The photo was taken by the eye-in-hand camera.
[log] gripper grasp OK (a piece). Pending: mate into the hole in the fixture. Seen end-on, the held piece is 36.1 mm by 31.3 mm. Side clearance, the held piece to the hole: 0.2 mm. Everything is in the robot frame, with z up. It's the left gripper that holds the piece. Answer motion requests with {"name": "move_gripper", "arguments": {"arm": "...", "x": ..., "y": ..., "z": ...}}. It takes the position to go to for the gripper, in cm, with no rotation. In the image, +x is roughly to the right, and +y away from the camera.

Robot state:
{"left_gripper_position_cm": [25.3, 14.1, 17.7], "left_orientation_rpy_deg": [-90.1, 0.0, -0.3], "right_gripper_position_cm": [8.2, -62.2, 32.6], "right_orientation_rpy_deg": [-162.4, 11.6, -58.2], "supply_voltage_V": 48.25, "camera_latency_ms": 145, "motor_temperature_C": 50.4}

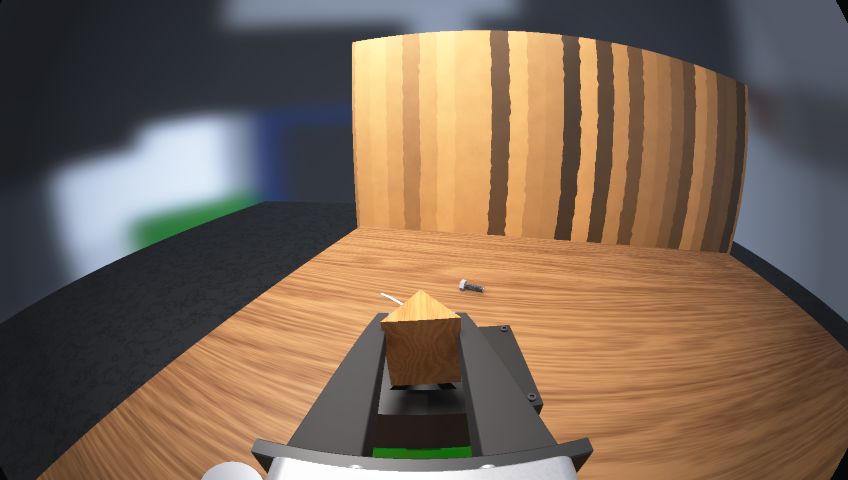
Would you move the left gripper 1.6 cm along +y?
{"name": "move_gripper", "arguments": {"arm": "left", "x": 25.3, "y": 15.7, "z": 17.7}}
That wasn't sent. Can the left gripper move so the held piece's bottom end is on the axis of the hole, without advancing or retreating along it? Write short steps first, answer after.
Now at [25.3, 14.1, 17.7]
Move by [-0.1, 0.4, 0.0]
x: 25.3 - 0.1 = 25.2
y: 14.1 + 0.4 = 14.5
z: 17.7 + 0.0 = 17.7
Answer: {"name": "move_gripper", "arguments": {"arm": "left", "x": 25.2, "y": 14.5, "z": 17.7}}
